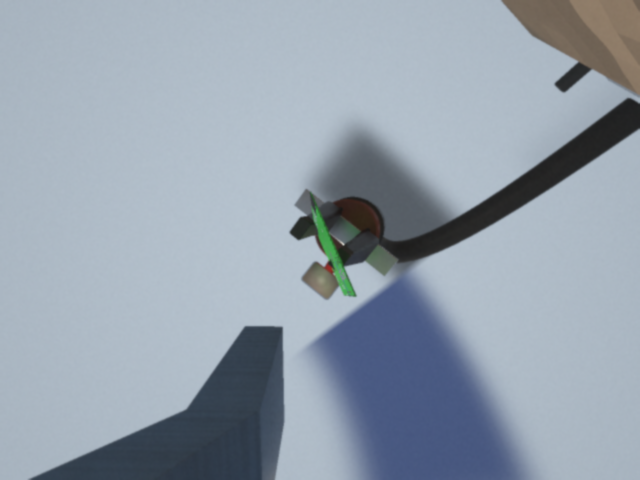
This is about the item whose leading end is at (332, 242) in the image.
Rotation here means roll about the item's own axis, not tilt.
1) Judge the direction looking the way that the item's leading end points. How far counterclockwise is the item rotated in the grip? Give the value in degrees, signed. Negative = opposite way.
28
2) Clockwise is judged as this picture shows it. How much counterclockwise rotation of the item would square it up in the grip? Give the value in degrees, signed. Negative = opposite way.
28
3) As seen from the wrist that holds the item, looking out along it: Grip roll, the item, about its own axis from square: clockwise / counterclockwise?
Counterclockwise
